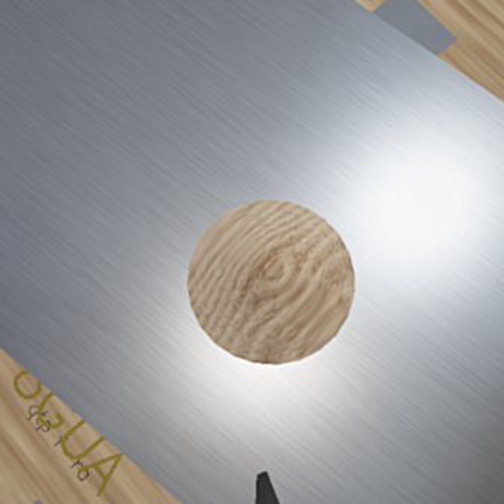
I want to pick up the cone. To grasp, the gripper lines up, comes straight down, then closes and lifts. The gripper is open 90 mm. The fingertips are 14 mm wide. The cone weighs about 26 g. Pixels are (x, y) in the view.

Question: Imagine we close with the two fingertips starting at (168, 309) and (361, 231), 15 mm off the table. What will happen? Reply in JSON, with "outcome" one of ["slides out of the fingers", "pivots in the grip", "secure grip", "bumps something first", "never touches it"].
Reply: {"outcome": "slides out of the fingers"}
